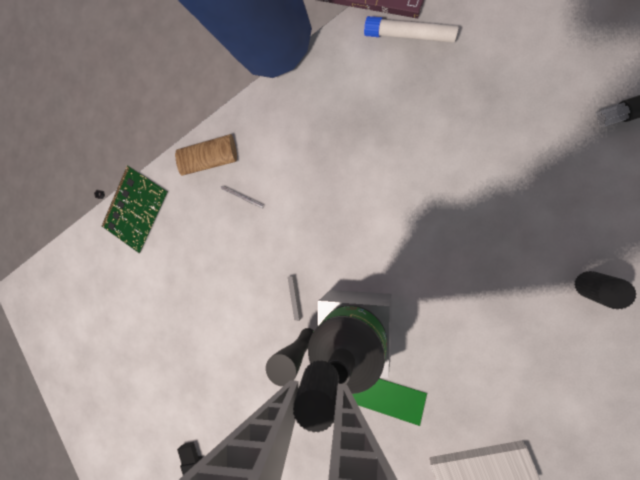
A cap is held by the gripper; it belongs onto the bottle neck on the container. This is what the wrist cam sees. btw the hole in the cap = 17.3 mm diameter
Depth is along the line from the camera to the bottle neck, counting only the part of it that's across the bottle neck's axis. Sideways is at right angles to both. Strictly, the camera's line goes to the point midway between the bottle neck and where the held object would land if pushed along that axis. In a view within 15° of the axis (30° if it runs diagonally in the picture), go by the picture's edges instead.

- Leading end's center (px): (320, 378)
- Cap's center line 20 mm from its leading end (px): (317, 397)
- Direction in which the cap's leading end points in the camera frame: [0.10, -0.04, 0.99]
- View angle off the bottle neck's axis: 29°
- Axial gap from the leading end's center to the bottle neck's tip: 12.8 mm
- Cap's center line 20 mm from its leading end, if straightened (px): (311, 396)
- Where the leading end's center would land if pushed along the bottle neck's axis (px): (326, 368)
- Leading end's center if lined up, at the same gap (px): (332, 384)

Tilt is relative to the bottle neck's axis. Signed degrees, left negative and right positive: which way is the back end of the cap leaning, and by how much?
+8°

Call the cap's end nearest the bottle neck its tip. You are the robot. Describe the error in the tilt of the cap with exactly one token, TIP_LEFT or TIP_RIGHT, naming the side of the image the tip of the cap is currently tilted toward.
TIP_LEFT

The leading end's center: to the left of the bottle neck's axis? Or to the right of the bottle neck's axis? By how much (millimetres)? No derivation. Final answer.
Left, 7.4 mm

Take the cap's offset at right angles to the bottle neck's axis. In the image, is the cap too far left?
Yes
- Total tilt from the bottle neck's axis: 9°
